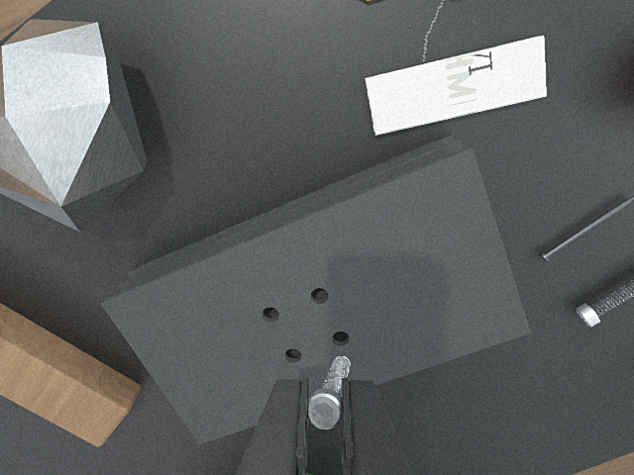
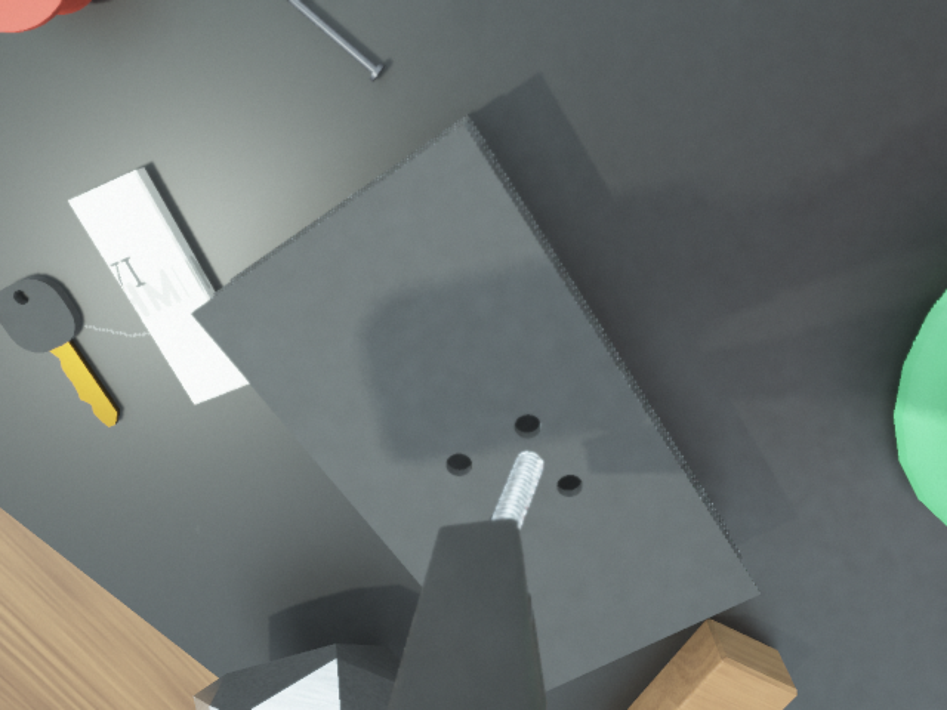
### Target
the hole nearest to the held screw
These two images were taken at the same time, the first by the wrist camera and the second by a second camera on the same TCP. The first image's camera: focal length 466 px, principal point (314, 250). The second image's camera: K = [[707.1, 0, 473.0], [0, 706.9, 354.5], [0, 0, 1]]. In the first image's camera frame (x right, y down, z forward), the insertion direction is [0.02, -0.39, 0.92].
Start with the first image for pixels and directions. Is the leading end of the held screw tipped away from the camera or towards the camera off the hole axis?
away

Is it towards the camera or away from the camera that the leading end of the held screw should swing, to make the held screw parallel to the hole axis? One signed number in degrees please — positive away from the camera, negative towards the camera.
-20

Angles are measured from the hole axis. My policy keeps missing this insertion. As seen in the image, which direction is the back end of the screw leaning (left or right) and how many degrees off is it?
Left, 7 degrees
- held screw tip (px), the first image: (341, 364)
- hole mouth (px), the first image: (340, 338)
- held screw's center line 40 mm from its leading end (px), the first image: (324, 409)
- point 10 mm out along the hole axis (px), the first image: (341, 354)
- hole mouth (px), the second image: (527, 426)
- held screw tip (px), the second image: (530, 461)
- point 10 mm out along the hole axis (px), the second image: (529, 448)
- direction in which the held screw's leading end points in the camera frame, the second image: [0.33, -0.54, 0.78]
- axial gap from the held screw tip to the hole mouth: 1.6 cm
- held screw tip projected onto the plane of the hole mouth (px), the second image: (527, 426)
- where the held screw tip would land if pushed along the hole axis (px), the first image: (340, 338)

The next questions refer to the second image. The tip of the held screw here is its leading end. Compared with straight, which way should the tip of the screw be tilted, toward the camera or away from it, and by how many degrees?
Away from the camera, 10°

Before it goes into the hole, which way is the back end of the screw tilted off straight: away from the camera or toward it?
The back end is tilted 10° away from the camera.
